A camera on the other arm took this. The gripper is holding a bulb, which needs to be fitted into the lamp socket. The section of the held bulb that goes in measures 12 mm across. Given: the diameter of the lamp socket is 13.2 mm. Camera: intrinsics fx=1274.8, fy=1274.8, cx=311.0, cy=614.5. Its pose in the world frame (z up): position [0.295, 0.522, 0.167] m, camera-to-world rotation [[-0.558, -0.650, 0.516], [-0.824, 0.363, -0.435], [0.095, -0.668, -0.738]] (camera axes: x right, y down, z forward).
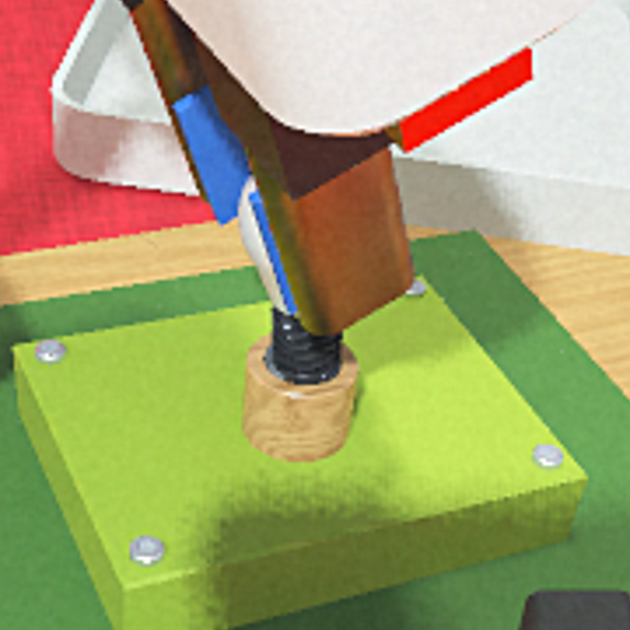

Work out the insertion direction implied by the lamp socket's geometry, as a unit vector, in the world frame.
[0.00, 0.00, -1.00]
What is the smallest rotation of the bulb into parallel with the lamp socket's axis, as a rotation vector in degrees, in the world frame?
[2, -5, 0]
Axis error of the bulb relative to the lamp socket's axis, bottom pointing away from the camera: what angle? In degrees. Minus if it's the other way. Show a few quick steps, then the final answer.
Bottom at (306, 361)
10 mm back along its center line: (307, 308)
If it were straight, that would be at (311, 310)
The difference has a component of 1.7 px away from the camera
At about 3.61 px/mm, that's 1.7 / 3.61 = 0.5 mm
Its rear end leans asin(0.5 / 10) = 3° that way, so its bottom points toward the camera
So: -3
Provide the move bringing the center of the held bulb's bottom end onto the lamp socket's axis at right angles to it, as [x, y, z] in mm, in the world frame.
[1.0, -0.1, 0.0]
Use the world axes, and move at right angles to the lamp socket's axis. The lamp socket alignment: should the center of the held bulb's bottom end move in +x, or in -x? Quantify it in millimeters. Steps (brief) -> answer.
Move right ≈ -0.6 mm, along [-0.61, -0.79, 0.00]
Move away from the camera ≈ 0.8 mm, along [0.79, -0.61, 0.00]
x: -0.6 × -0.61 + 0.8 × 0.79 = 1.0 mm
So: +x, 1.0 mm
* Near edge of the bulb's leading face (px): (303, 381)
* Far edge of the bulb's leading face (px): (308, 342)
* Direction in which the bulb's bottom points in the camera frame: [-0.03, 0.71, 0.71]
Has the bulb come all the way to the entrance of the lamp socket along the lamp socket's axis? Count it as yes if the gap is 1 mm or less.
Yes
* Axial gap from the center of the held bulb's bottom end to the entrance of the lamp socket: 0.6 mm
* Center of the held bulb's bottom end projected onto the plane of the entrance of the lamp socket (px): (305, 364)
